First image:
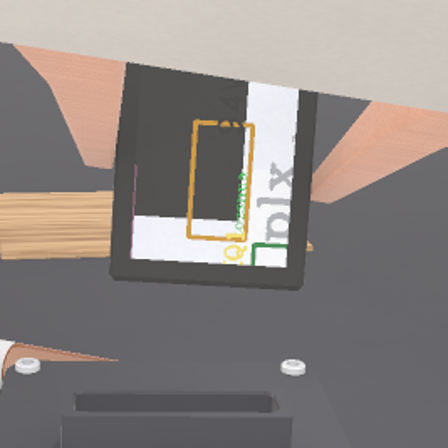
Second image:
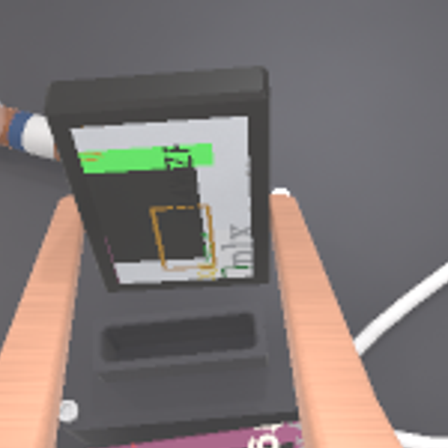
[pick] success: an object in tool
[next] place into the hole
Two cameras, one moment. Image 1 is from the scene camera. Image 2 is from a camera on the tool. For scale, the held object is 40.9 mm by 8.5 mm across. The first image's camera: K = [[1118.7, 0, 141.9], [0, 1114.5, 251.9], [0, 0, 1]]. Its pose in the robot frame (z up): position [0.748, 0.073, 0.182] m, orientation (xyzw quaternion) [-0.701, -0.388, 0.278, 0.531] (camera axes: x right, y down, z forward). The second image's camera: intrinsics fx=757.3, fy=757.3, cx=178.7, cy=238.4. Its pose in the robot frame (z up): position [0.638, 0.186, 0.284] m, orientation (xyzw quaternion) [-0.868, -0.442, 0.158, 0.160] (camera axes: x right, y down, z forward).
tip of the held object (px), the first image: [205, 283]
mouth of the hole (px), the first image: [175, 401]
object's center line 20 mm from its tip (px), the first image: [211, 189]
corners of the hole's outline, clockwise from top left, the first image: [75, 391], [271, 392], [278, 411], [74, 410]
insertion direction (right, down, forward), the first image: [-0.02, 0.96, 0.28]
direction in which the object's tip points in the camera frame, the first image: [-0.06, 0.99, 0.11]
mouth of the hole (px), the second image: [177, 336]
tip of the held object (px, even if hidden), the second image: [187, 276]
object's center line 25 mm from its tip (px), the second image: [177, 216]
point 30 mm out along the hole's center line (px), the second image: [160, 299]
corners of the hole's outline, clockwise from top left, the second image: [102, 327], [253, 312], [256, 346], [102, 361]
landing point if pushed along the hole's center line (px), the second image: [197, 307]
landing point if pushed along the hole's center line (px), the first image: [200, 386]
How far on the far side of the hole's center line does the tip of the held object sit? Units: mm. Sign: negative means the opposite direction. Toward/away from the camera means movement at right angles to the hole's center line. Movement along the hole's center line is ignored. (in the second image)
6
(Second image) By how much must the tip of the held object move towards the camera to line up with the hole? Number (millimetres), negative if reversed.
6
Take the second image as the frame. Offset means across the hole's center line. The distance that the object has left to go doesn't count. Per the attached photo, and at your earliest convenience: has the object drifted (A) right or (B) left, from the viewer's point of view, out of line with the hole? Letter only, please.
A
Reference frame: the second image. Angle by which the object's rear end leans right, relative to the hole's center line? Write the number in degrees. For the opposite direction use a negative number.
5
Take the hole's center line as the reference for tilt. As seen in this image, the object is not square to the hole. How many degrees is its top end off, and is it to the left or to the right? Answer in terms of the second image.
5 degrees, to the right
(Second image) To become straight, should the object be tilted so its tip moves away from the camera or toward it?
It should be tilted so its tip moves away from the camera.
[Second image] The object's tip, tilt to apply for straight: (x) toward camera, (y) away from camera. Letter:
y
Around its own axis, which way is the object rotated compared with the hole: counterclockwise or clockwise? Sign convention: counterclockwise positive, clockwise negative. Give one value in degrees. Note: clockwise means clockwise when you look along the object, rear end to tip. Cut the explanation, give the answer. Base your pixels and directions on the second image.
-2
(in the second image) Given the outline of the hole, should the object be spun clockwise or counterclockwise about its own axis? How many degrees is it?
2° counterclockwise
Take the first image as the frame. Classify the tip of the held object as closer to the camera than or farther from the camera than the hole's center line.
farther
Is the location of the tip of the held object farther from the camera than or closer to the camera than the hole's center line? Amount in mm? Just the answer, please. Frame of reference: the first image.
8 mm farther
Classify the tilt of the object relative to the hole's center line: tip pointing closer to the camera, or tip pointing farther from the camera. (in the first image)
closer
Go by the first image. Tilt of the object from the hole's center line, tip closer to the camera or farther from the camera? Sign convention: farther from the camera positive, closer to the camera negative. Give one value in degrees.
-10
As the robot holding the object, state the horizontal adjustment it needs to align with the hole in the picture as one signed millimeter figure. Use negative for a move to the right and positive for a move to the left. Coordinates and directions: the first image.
+5 mm
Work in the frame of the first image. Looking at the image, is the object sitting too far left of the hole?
No
